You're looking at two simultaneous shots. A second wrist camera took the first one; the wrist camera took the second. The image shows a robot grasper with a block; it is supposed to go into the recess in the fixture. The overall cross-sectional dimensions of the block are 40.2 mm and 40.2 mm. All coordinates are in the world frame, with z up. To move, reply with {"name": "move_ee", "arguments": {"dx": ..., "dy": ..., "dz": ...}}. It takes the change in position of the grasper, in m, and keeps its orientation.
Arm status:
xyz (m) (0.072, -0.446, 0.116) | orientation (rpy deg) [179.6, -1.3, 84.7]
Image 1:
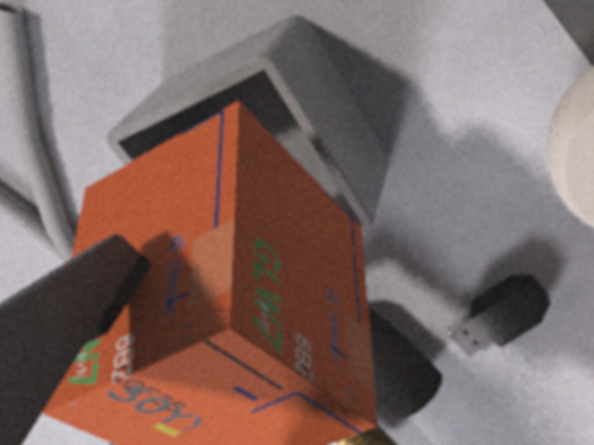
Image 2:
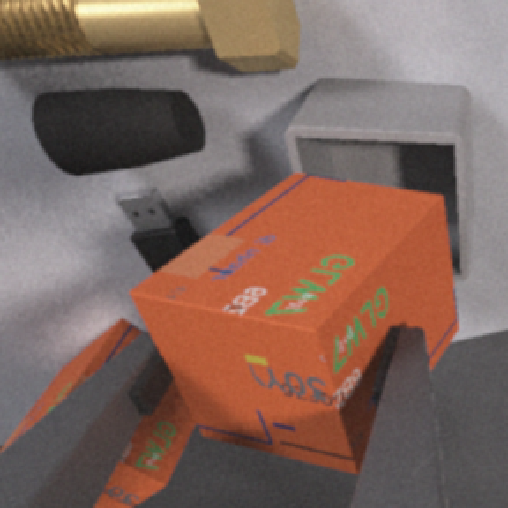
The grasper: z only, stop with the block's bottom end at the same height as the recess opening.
{"name": "move_ee", "arguments": {"dx": 0.000, "dy": 0.000, "dz": -0.018}}

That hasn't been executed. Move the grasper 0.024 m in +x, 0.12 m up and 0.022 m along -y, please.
{"name": "move_ee", "arguments": {"dx": 0.024, "dy": -0.022, "dz": 0.120}}
